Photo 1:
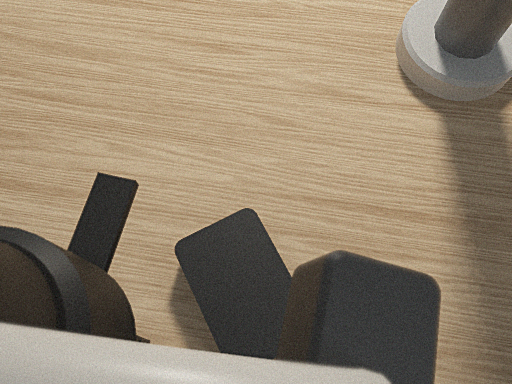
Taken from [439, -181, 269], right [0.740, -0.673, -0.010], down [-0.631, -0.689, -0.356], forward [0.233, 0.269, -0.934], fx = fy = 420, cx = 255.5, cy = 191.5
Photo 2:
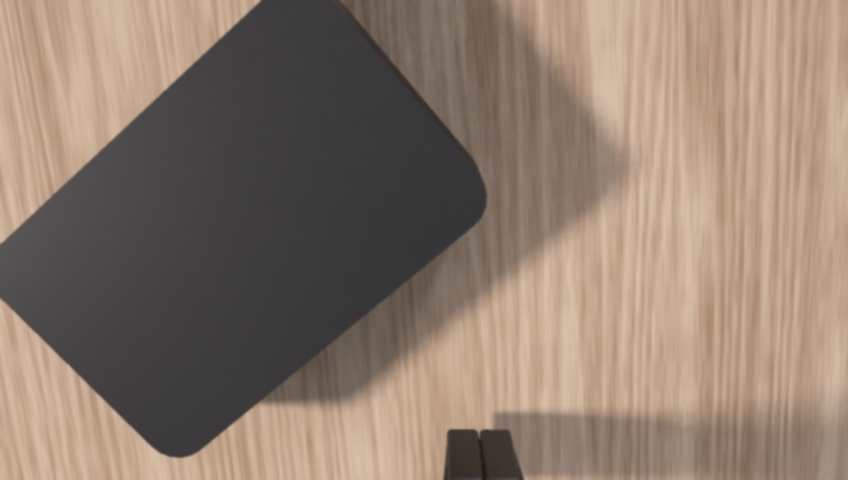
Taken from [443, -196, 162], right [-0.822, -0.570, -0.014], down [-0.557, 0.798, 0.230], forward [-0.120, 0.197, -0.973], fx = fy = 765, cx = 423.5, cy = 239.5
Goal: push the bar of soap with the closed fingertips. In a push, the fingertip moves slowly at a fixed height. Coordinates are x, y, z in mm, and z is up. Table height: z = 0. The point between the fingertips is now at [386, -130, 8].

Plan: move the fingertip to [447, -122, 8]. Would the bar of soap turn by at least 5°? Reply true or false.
true

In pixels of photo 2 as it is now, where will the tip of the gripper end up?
[223, 342]

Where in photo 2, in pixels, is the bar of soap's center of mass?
[249, 223]
